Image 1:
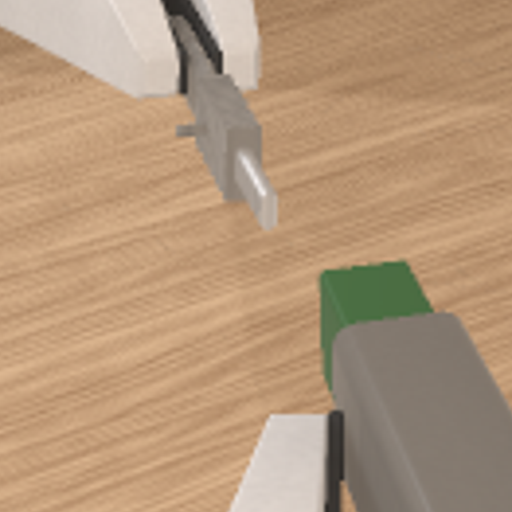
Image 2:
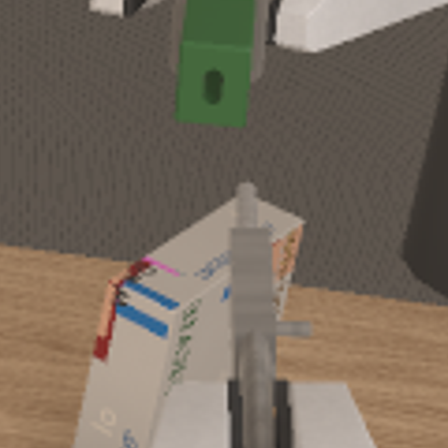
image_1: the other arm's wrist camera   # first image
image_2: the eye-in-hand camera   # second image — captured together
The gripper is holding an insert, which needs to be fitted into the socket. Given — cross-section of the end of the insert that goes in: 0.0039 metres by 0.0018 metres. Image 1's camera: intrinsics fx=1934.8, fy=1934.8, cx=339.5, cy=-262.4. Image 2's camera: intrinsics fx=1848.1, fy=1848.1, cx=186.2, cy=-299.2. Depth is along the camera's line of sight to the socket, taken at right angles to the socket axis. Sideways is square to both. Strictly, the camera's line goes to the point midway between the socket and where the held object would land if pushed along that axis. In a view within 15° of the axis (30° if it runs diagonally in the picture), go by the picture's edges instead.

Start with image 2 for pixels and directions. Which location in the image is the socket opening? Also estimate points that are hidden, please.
(212, 86)
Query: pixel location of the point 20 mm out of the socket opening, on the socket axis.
(201, 196)
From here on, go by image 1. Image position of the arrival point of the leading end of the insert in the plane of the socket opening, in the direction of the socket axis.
(314, 317)
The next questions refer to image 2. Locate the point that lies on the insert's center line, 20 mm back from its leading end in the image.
(253, 332)
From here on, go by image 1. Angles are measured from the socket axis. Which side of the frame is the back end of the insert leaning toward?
Left
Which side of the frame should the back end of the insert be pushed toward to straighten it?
Right
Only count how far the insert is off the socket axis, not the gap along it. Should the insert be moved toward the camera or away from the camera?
away from the camera
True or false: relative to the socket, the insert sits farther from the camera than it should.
False
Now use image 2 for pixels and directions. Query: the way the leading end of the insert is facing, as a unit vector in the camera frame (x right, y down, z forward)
[0.00, -0.31, 0.95]
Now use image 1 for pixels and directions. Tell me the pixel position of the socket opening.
(364, 316)
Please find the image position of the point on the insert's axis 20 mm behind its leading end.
(222, 125)
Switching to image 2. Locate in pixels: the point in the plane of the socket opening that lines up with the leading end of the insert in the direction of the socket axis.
(253, 86)
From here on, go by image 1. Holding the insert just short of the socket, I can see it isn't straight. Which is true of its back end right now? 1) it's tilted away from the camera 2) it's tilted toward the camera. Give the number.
2
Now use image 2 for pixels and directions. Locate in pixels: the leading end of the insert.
(246, 198)
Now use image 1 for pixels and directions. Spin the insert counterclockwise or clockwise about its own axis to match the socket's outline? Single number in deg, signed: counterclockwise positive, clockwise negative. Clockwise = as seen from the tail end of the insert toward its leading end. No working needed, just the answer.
-4
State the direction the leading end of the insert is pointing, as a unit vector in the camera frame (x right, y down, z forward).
[0.28, 0.22, -0.94]
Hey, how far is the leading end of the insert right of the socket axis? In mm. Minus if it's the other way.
-3.9
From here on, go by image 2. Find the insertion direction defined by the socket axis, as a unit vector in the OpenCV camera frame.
[0.07, -0.33, 0.94]
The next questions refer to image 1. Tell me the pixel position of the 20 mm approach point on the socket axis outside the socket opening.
(315, 213)
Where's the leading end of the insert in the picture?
(269, 211)
